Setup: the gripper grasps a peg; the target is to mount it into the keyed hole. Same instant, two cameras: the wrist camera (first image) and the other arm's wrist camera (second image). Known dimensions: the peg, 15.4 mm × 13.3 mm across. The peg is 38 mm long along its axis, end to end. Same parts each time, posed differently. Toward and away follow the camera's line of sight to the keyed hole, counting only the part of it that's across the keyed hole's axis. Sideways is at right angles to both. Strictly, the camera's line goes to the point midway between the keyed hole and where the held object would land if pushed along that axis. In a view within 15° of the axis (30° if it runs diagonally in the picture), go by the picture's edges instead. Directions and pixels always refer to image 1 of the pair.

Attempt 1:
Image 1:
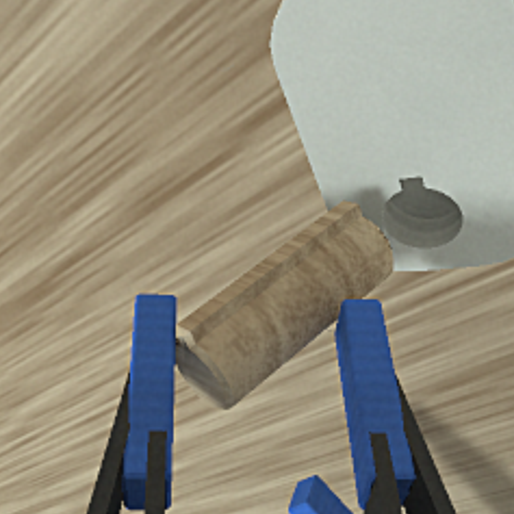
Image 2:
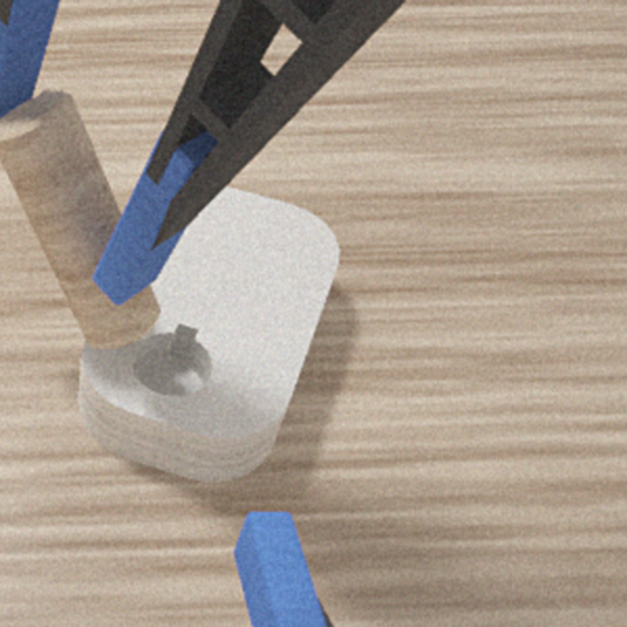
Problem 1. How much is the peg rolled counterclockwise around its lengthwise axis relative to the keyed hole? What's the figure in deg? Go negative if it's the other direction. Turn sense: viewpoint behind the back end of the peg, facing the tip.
3.2
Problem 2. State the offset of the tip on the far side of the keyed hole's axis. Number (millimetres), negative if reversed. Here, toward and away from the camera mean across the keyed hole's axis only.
3.1
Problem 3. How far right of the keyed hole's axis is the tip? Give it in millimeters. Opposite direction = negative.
-8.4
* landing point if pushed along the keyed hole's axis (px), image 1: (370, 224)
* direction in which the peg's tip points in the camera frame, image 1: [0.71, -0.54, 0.45]

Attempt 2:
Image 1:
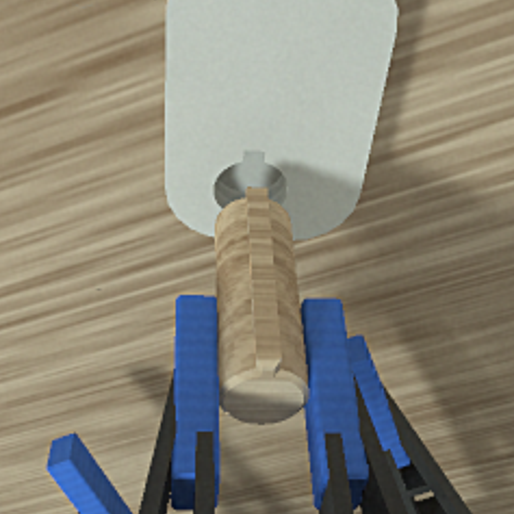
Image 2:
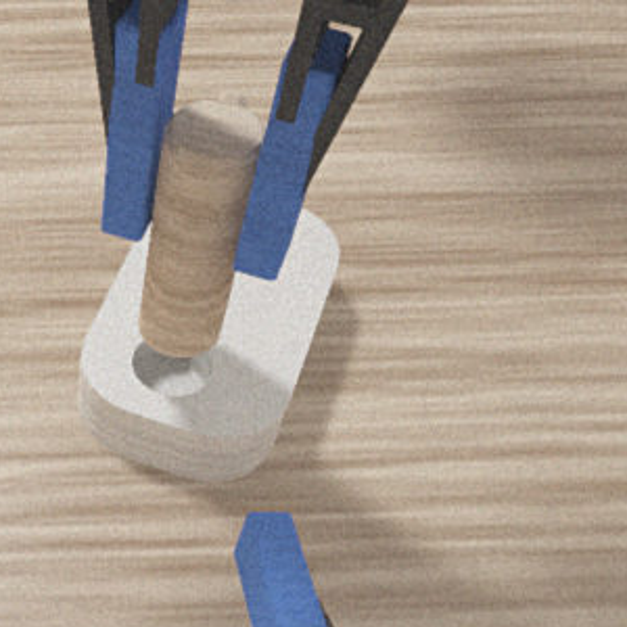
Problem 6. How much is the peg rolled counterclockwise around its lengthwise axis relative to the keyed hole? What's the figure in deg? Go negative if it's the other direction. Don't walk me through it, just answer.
0.0
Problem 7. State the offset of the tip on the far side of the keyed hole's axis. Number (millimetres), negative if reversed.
0.0
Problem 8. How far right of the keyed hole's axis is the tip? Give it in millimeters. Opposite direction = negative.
0.0
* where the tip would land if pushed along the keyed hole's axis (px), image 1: (250, 190)
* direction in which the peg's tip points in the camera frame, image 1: [-0.05, -0.73, 0.68]

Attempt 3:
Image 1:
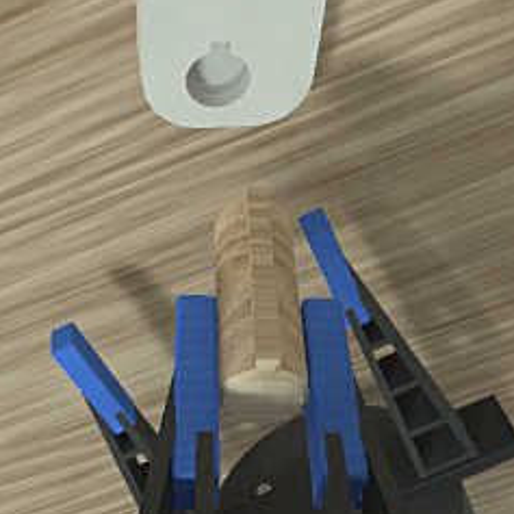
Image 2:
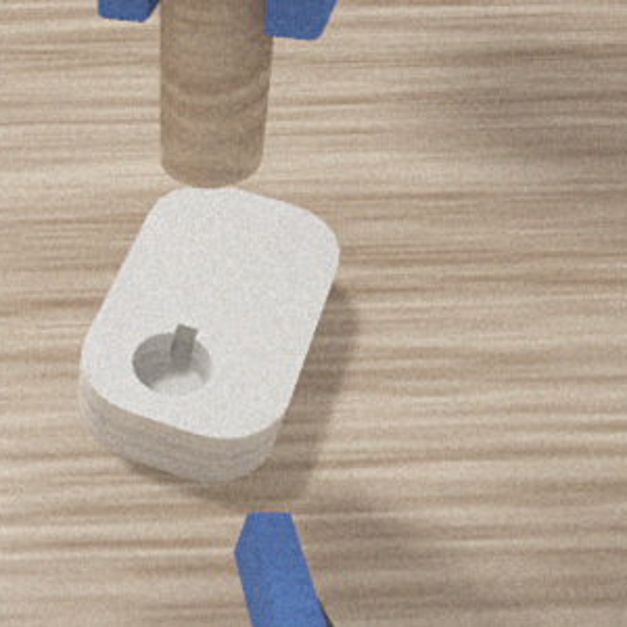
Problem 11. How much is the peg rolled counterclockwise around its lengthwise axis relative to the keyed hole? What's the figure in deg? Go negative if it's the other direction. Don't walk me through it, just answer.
0.0
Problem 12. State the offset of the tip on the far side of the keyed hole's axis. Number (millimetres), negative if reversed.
0.0
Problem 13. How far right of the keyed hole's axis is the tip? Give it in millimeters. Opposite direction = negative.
0.0
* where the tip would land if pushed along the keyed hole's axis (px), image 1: (218, 80)
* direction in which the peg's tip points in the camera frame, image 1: [-0.05, -0.73, 0.68]

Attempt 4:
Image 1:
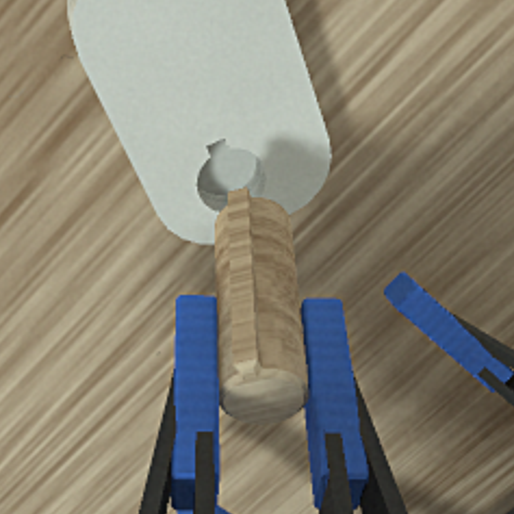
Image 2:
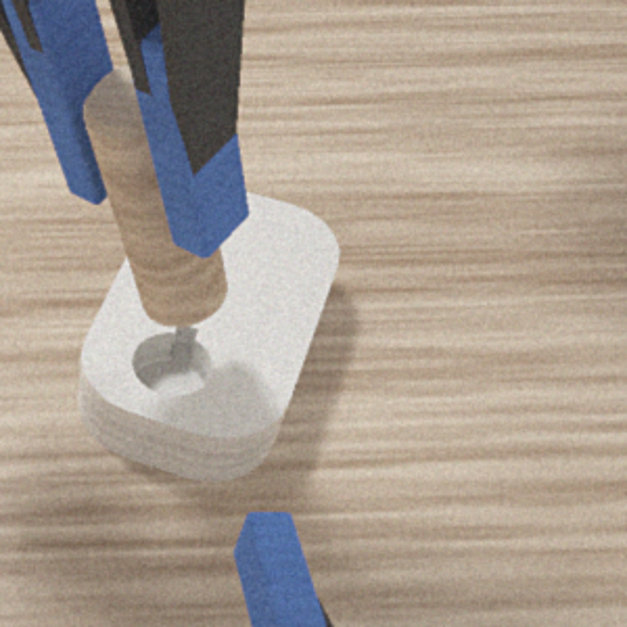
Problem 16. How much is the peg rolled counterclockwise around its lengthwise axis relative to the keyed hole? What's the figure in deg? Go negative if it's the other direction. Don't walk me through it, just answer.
-0.3
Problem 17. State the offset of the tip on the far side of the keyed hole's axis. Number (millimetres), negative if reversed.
0.0
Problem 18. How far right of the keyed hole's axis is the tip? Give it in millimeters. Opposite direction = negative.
0.0
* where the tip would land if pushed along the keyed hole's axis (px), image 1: (231, 181)
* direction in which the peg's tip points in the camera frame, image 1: [-0.05, -0.73, 0.68]
